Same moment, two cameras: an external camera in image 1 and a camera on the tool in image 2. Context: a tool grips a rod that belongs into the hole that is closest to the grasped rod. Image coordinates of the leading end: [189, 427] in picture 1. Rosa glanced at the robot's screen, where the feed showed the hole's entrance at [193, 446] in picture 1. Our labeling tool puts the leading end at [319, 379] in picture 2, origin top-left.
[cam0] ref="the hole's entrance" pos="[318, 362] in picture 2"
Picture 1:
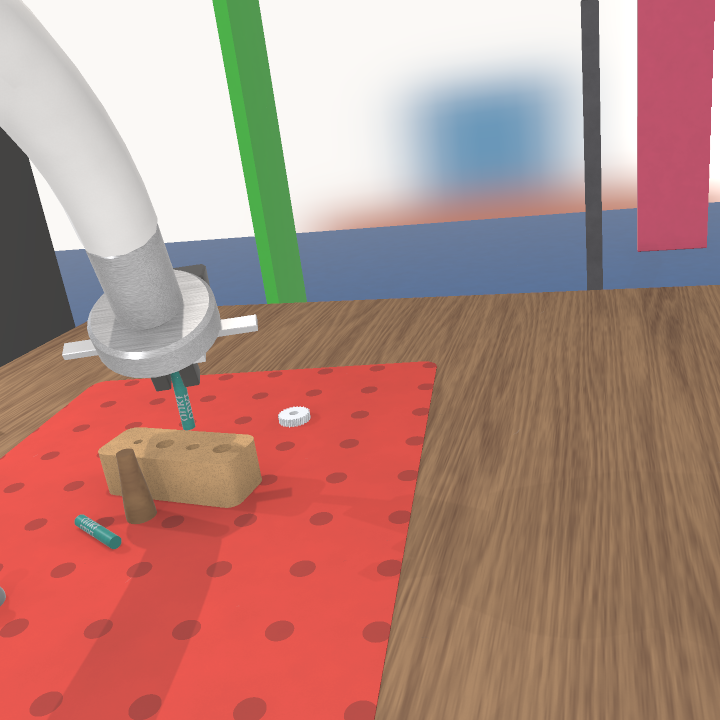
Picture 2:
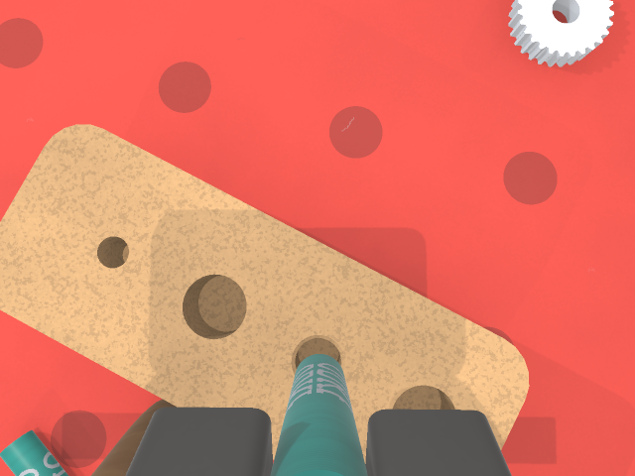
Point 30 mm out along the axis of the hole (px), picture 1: [184, 410]
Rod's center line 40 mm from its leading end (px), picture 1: [177, 378]
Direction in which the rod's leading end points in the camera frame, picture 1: [0.13, 0.93, 0.35]
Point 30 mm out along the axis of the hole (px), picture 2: [317, 398]
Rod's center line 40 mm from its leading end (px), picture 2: [319, 470]
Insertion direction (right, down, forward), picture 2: [0.00, 0.08, 1.00]
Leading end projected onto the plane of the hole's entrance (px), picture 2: [319, 362]
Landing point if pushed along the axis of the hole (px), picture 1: [193, 446]
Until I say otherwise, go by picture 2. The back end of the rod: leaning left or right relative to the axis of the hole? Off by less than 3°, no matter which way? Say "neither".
neither
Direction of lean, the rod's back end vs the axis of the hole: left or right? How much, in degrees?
Right, 0.1°
